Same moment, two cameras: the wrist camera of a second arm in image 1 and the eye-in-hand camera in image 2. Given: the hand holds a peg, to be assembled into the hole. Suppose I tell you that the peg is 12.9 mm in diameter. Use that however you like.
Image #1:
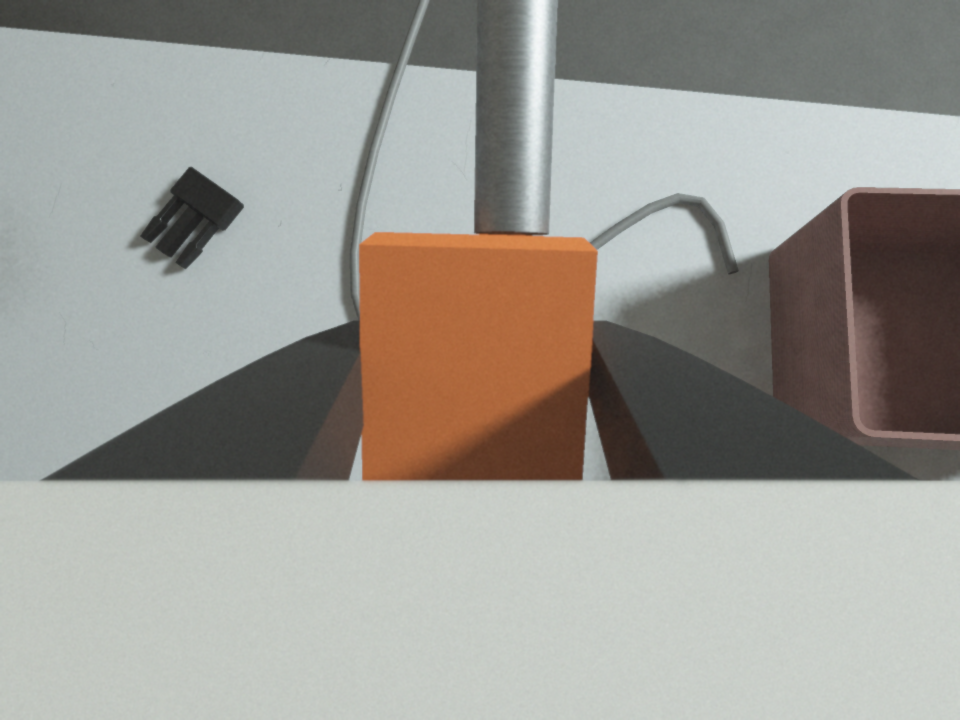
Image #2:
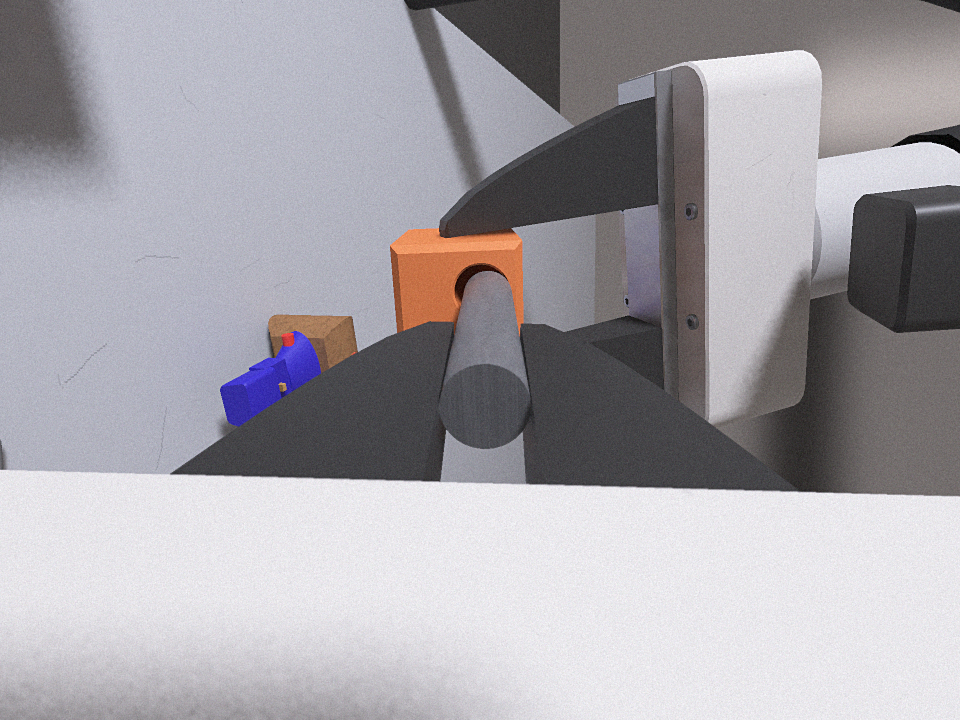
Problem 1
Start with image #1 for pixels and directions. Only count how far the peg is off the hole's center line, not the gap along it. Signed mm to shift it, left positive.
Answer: -1 mm
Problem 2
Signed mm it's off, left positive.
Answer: 1 mm
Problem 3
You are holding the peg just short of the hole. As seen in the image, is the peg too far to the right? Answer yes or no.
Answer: No
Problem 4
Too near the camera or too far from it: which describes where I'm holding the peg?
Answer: Too near the camera.
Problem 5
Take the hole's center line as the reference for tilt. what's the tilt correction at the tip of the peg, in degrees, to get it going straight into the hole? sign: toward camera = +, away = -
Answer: -2.3°
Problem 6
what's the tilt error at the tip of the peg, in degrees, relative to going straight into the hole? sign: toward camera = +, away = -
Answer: +2.3°
